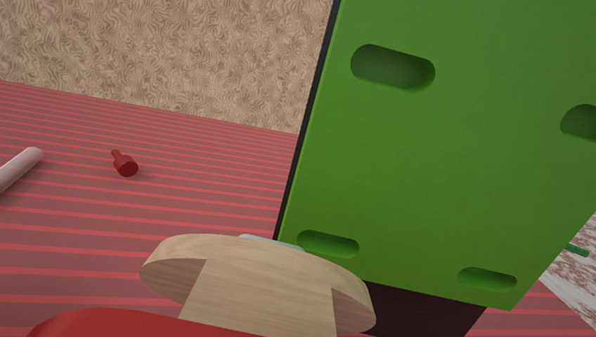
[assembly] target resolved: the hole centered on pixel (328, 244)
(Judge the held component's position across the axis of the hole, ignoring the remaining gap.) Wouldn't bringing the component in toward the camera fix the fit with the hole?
No
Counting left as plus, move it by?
-20 mm
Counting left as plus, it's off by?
20 mm
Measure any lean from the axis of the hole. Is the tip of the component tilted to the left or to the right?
The tip is tilted to the left.
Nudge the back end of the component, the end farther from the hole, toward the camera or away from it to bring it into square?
Away from it
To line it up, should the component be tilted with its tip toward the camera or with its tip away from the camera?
Tilt it 4° with its tip toward the camera.
